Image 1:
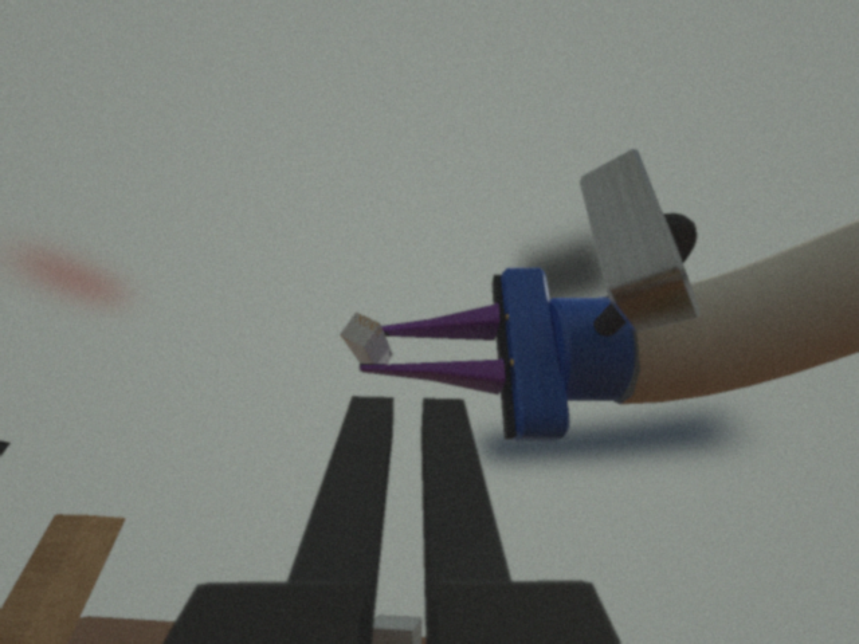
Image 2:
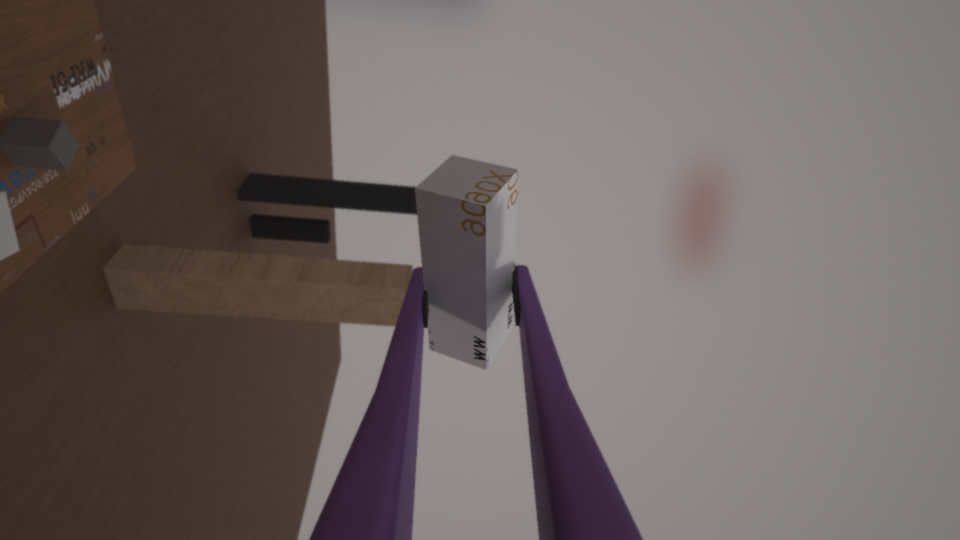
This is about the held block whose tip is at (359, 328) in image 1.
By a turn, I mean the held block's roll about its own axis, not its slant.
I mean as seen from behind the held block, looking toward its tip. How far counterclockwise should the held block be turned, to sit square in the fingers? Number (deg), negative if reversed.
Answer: -27.2
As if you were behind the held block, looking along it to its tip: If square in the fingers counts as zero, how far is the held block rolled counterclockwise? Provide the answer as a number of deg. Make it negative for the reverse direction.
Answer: 27.2
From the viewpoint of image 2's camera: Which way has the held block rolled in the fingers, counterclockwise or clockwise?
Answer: clockwise
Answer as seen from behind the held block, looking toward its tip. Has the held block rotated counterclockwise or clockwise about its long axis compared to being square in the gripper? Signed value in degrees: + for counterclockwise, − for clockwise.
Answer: 27.2
